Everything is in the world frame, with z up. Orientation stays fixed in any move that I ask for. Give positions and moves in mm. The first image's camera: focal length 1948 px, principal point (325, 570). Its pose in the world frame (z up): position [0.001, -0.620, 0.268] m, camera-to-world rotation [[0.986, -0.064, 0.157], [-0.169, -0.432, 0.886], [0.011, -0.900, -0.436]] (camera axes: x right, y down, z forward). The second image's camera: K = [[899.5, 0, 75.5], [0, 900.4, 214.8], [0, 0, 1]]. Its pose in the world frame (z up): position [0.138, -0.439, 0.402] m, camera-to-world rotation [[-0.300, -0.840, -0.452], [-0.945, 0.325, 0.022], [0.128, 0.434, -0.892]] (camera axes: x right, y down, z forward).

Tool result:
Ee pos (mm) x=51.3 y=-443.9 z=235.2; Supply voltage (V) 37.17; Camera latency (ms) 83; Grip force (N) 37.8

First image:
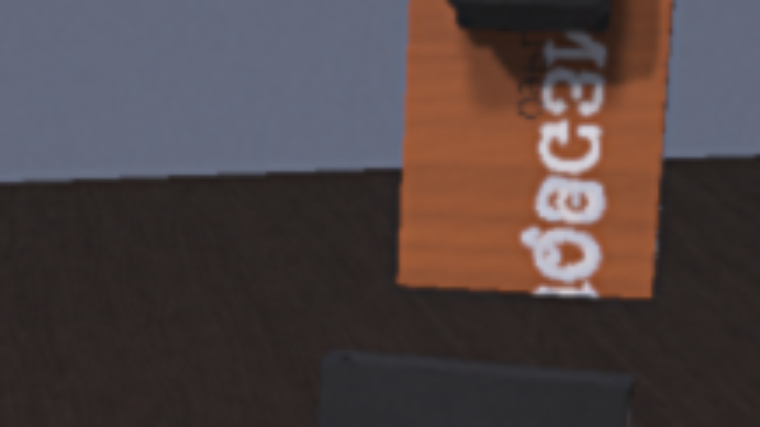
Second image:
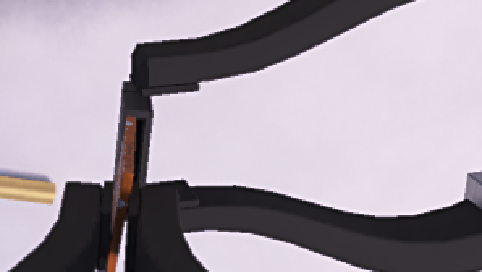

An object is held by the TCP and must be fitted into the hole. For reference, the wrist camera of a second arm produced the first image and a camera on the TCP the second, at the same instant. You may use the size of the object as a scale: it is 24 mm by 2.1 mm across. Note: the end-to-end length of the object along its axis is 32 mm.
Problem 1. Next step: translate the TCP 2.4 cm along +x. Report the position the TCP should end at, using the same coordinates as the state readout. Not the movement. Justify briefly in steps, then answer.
Now at x=51.3 y=-443.9 z=235.2
Move by x=24.0 y=0.0 z=0.0
x: 51.3 + 24.0 = 75.3
y: -443.9 + 0.0 = -443.9
z: 235.2 + 0.0 = 235.2
Final answer: x=75.3 y=-443.9 z=235.2
